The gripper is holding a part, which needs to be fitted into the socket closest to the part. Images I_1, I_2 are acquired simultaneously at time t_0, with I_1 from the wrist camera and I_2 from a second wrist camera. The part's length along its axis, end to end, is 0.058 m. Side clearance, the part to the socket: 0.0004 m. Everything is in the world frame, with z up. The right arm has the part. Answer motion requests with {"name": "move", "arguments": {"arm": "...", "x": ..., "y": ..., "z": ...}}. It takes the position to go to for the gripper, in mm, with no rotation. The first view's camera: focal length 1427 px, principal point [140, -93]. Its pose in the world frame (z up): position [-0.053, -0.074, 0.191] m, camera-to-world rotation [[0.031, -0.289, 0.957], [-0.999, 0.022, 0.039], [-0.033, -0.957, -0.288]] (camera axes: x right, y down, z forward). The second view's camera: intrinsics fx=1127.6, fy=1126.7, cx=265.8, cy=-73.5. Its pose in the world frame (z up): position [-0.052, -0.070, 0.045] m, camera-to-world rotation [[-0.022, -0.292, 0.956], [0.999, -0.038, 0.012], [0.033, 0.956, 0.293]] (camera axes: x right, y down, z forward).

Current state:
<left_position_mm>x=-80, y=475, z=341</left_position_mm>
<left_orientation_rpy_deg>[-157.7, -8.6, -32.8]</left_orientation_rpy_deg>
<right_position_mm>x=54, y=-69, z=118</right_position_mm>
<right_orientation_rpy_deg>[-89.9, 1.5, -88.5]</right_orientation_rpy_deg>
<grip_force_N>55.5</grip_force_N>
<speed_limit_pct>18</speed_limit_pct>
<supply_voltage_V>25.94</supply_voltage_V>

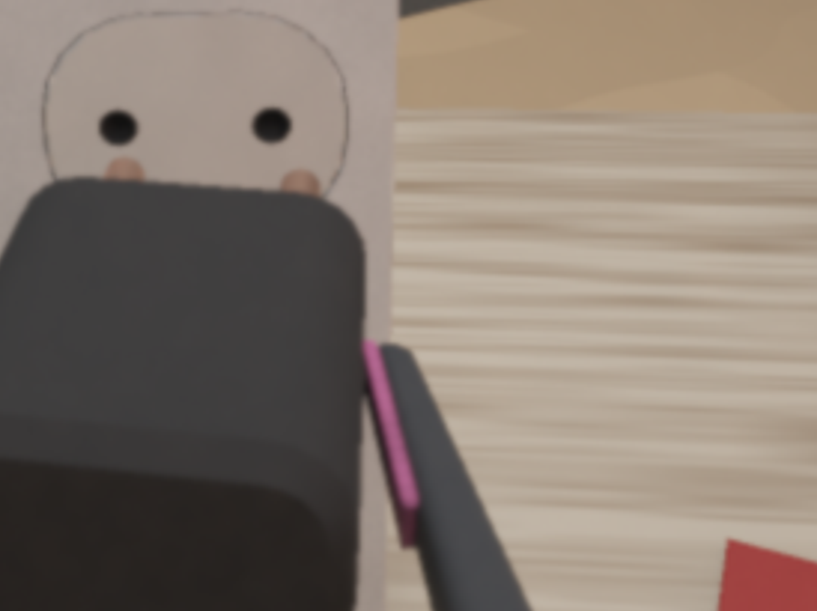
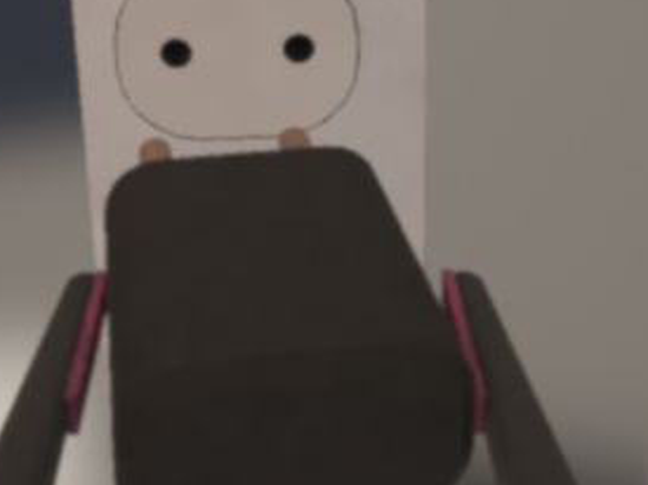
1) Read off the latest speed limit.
18%
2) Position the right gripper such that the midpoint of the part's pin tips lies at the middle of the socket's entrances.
{"name": "move", "arguments": {"arm": "right", "x": 76, "y": -67, "z": 114}}
